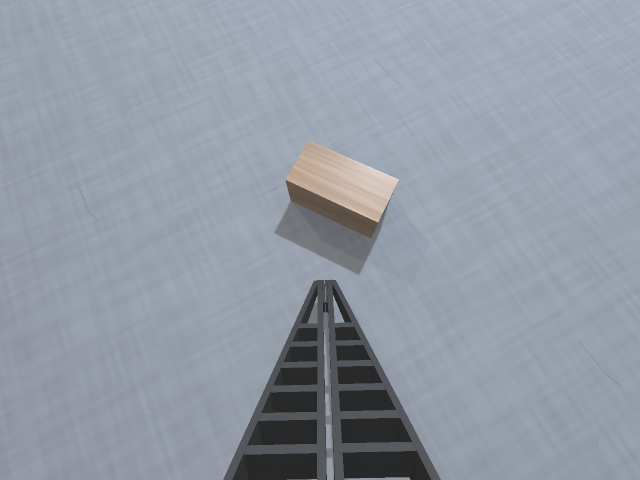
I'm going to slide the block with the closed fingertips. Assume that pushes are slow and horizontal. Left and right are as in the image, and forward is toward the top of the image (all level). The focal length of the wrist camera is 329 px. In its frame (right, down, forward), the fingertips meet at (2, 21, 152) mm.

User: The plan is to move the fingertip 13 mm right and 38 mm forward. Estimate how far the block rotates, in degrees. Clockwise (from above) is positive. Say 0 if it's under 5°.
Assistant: -17

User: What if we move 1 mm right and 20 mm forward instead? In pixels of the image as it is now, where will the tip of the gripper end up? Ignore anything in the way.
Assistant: (326, 242)

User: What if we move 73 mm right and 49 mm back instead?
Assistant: (502, 402)
